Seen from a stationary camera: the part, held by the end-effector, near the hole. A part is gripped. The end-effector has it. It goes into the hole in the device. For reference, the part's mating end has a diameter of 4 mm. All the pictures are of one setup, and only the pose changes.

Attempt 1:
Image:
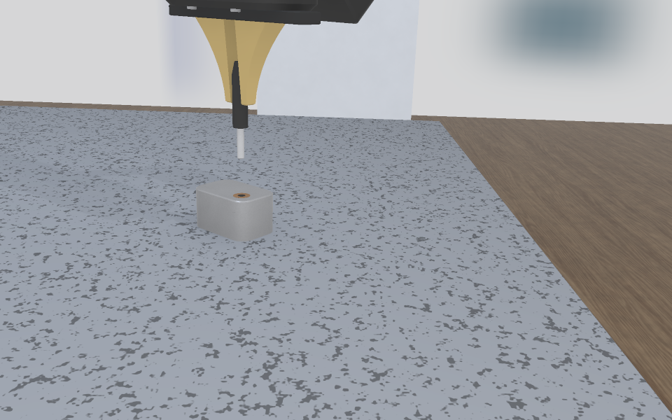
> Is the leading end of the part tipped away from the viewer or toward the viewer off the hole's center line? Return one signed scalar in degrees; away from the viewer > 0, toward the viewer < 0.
0
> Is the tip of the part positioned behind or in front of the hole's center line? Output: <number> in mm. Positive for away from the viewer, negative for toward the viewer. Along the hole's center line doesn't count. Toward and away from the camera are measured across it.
0.2

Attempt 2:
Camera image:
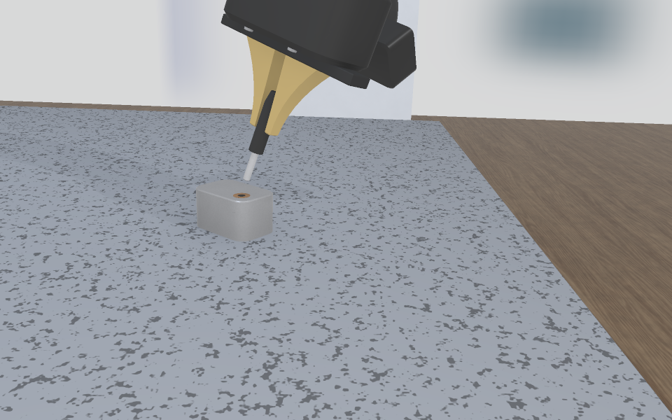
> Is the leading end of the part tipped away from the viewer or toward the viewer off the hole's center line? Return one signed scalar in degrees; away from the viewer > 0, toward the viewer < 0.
3
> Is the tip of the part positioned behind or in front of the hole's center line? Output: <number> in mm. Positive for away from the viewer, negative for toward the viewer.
2.6

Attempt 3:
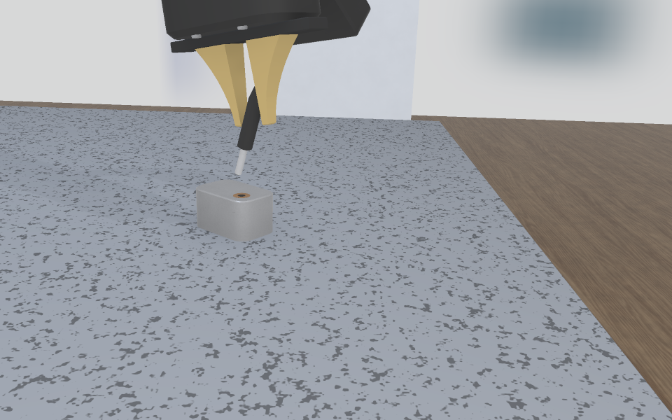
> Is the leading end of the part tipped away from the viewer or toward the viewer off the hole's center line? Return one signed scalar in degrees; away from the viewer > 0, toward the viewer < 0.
14
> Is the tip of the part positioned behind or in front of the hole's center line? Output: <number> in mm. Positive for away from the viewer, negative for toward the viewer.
1.9

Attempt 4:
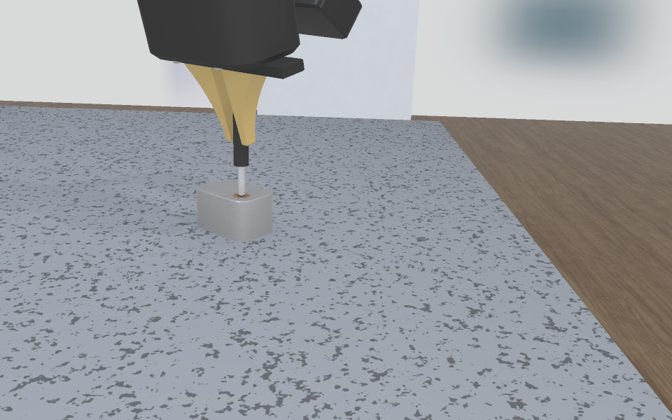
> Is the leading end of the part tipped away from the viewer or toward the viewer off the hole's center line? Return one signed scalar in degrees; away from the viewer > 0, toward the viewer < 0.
0
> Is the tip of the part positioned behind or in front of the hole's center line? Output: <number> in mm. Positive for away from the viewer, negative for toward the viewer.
0.2

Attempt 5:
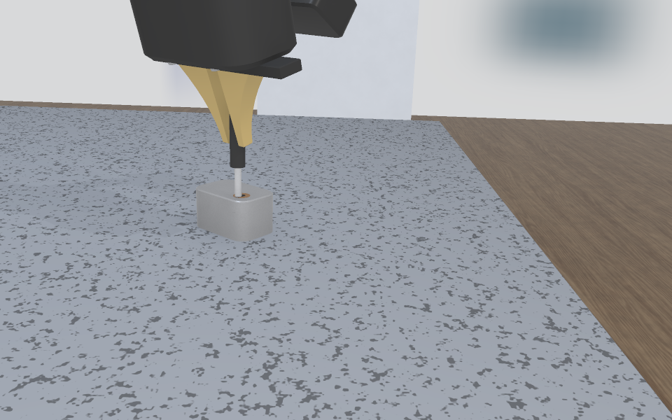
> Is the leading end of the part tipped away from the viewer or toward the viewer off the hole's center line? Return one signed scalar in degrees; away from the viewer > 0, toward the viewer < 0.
0
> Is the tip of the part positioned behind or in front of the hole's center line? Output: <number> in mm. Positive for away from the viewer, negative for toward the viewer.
-2.9

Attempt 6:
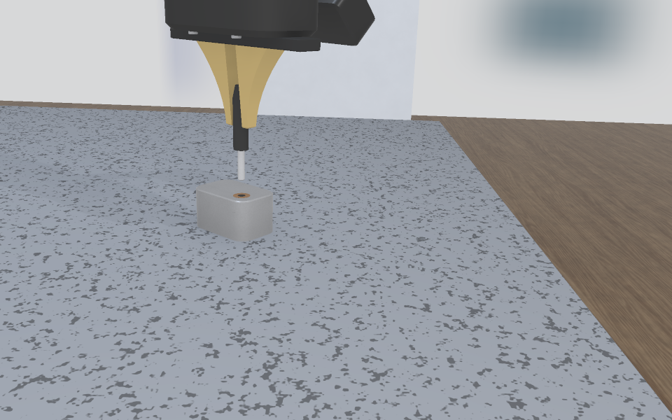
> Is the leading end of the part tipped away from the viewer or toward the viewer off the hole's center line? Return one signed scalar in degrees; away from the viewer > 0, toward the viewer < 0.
0
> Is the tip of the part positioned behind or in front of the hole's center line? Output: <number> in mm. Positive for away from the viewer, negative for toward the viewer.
0.0

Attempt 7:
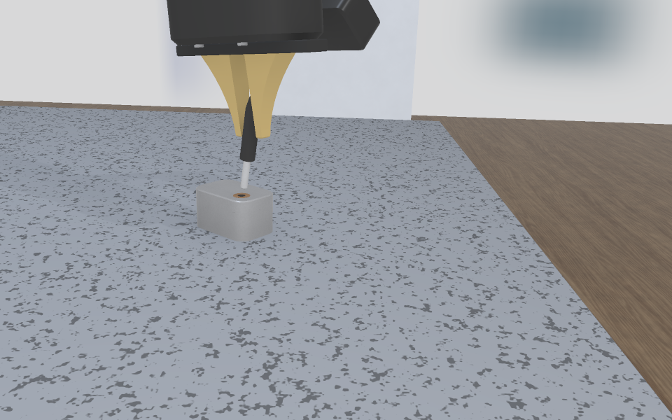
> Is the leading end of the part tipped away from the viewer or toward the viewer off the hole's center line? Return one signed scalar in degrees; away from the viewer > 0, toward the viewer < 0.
7
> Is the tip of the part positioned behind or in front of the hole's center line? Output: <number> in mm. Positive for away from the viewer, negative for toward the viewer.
-2.4

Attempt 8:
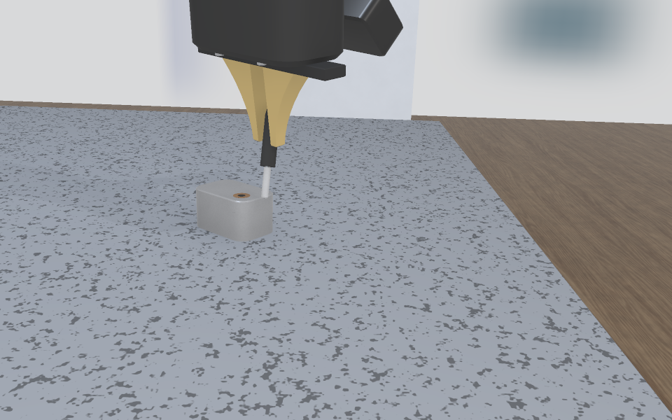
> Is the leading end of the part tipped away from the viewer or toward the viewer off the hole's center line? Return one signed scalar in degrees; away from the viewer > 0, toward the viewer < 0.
-18
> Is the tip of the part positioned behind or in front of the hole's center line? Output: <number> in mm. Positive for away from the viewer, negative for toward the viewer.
-11.0
